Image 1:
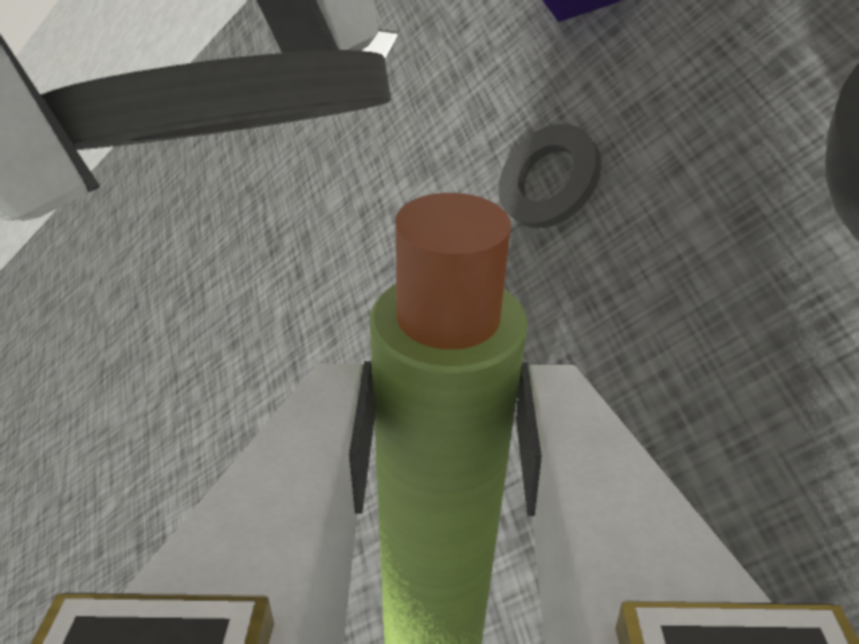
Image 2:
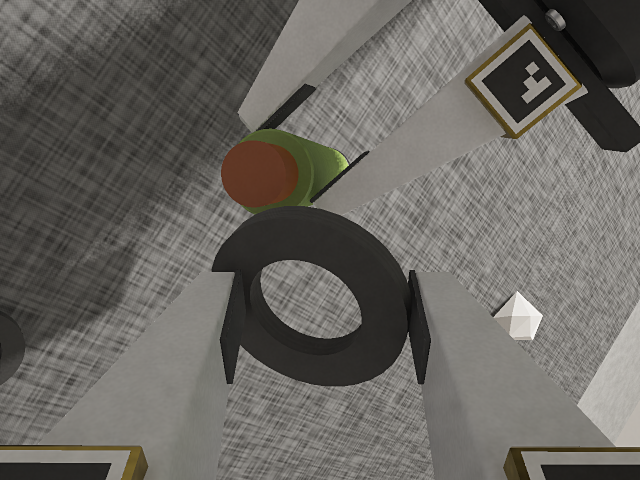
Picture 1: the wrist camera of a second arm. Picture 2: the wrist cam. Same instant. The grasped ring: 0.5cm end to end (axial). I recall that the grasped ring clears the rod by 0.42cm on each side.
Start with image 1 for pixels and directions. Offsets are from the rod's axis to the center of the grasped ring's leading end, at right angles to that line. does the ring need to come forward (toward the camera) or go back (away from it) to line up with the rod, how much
forward, 9 mm
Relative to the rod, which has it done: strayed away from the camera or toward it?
away
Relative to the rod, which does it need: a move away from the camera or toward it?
toward
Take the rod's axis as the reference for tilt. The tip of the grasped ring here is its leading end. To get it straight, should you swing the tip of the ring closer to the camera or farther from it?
farther
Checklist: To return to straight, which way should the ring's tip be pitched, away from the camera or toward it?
The tip should be pitched 25.1° away from the camera.
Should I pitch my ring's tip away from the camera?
Yes.
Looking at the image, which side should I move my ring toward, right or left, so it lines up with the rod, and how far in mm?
Right, 27 mm
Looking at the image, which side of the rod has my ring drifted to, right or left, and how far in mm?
Left, 27 mm
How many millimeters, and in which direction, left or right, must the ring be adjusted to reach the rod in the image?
27 mm, right
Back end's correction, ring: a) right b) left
a
